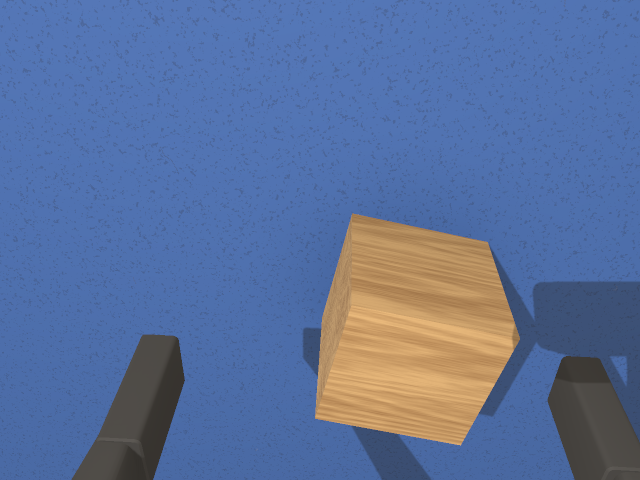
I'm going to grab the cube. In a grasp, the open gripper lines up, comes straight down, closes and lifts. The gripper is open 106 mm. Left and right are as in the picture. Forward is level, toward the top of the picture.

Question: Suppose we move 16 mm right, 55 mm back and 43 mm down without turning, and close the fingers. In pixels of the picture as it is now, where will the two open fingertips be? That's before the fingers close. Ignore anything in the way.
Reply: (266, 383) and (534, 397)

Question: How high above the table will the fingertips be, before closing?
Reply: 36 mm

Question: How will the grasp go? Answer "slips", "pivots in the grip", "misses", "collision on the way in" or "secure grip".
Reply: secure grip

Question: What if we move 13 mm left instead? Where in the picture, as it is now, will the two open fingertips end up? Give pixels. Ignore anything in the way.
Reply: (138, 357) and (507, 377)

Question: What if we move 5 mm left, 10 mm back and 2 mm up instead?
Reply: (168, 387) and (531, 407)

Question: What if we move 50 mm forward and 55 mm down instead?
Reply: (203, 120) and (540, 134)
